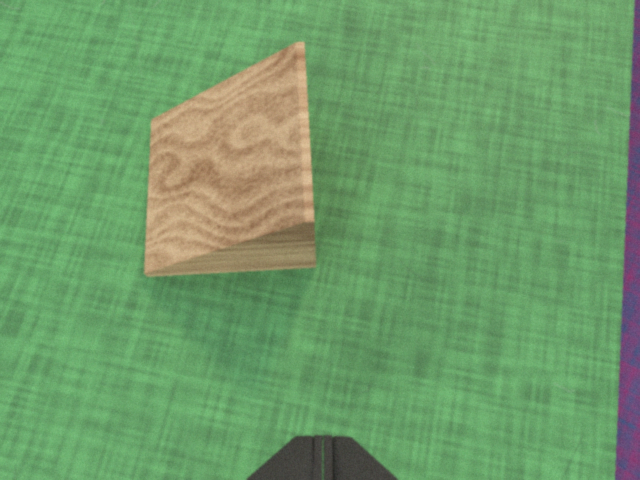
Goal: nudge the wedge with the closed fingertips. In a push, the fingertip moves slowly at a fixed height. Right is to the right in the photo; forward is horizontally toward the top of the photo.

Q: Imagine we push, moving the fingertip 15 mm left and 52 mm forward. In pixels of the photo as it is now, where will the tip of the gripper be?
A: (265, 226)

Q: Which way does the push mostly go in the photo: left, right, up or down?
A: up

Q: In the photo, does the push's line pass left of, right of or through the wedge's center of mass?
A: Through it

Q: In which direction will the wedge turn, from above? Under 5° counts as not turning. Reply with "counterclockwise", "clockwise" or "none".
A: none
